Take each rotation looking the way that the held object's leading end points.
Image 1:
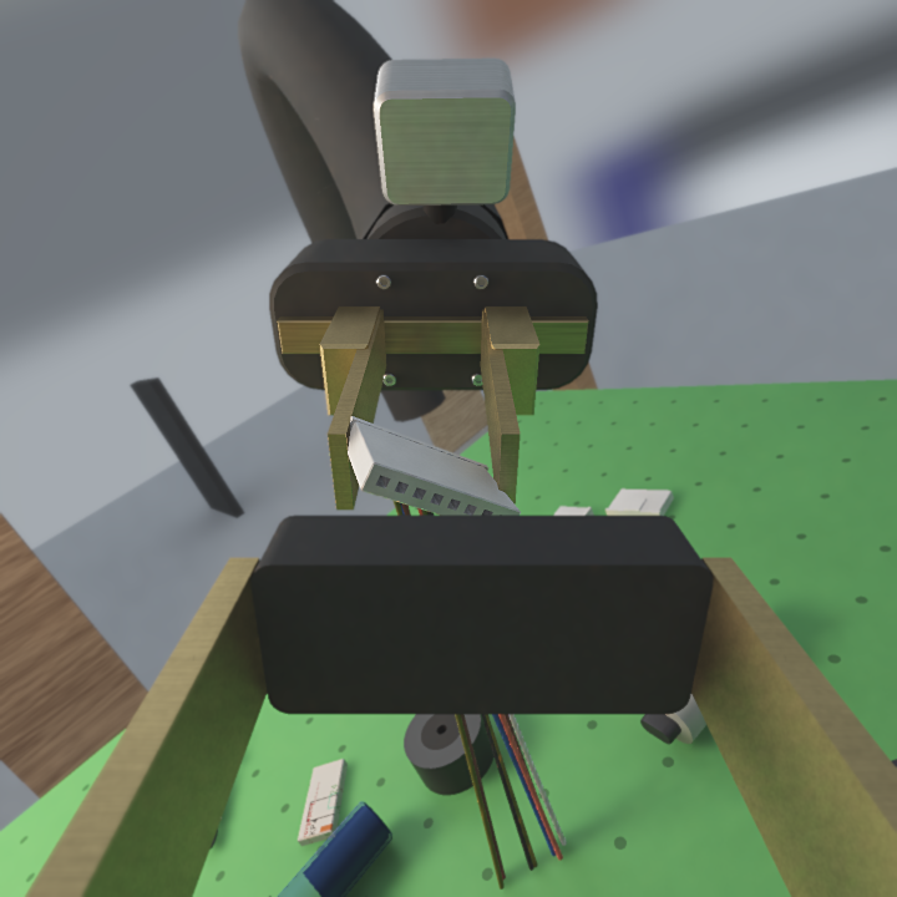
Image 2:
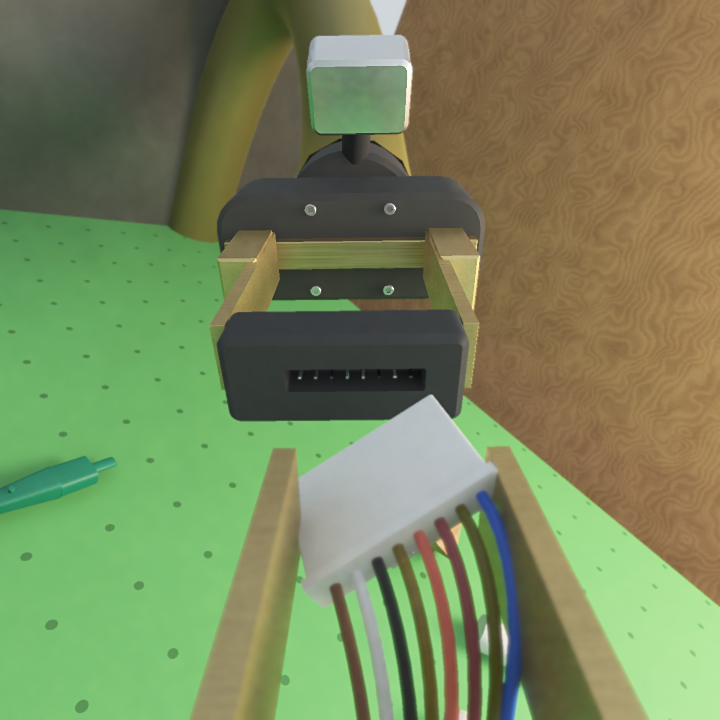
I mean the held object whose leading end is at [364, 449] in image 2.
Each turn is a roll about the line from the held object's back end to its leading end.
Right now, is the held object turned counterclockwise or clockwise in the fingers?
Counterclockwise

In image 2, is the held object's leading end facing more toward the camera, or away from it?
Away

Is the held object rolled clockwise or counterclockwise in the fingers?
Counterclockwise
